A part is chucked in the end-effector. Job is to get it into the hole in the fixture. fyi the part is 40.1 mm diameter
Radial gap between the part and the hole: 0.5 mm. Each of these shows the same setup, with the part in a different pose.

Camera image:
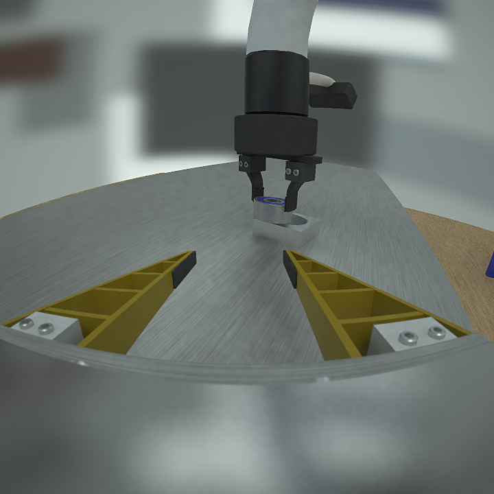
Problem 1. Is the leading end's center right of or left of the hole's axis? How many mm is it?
left, 19 mm
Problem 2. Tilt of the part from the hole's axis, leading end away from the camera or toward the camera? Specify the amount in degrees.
toward, 2 degrees

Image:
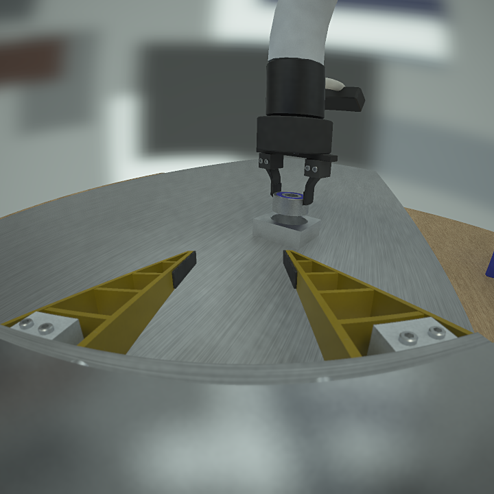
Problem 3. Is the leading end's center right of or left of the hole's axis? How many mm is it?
0 mm
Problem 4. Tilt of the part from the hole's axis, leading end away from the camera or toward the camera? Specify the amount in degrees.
0 degrees

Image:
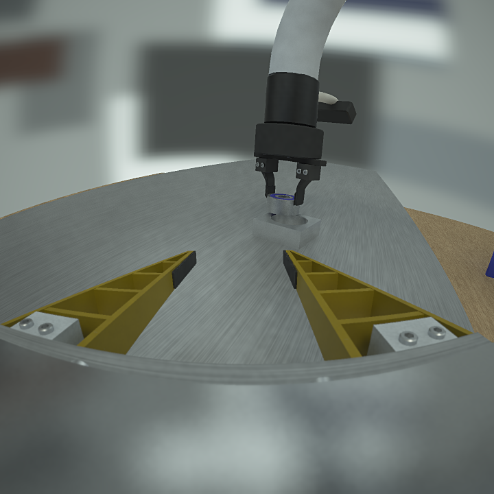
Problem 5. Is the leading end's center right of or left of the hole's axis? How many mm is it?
left, 9 mm
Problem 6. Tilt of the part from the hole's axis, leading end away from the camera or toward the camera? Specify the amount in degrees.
toward, 1 degree

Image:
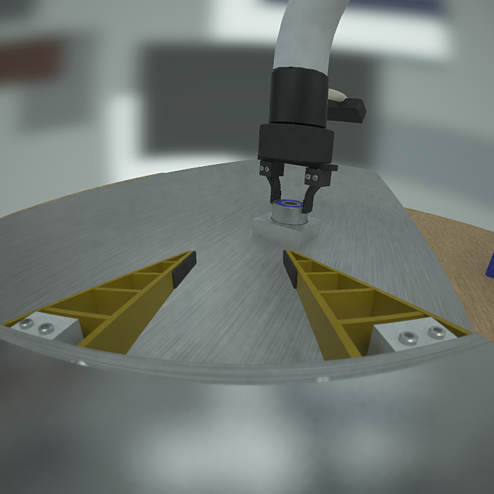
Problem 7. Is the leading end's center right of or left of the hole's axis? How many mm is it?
0 mm
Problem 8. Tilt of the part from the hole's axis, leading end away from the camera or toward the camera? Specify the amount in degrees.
0 degrees

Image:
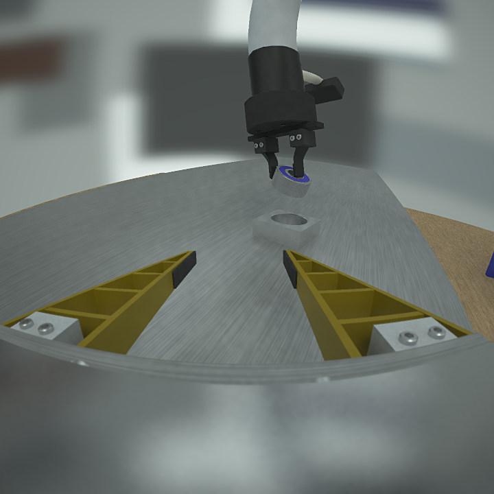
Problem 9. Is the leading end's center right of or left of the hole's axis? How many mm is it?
left, 4 mm
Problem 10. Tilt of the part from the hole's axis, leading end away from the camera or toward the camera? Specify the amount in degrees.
away, 15 degrees

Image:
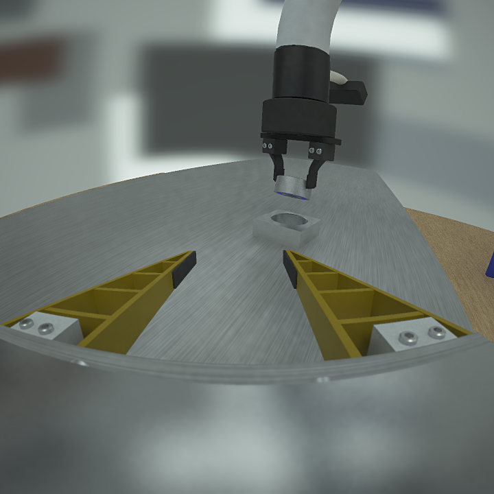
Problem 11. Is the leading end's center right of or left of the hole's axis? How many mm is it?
0 mm
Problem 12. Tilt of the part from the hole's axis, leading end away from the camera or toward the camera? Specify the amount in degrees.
toward, 17 degrees

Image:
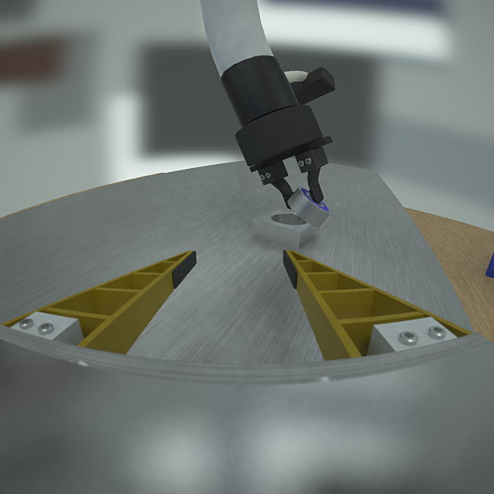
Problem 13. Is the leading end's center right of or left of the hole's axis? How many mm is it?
right, 15 mm
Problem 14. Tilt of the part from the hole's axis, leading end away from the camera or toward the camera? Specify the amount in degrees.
away, 3 degrees

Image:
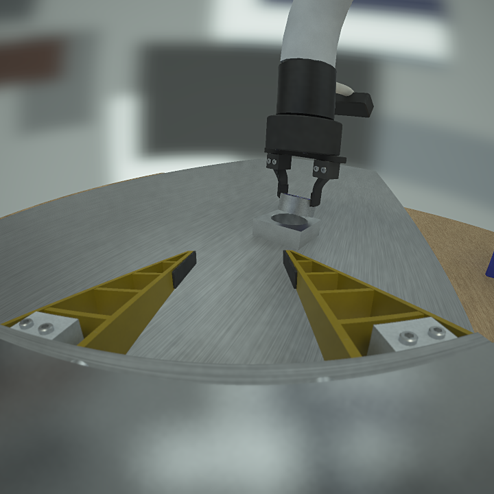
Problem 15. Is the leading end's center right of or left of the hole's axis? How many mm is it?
right, 6 mm
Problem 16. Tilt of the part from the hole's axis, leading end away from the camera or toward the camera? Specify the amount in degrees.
toward, 10 degrees
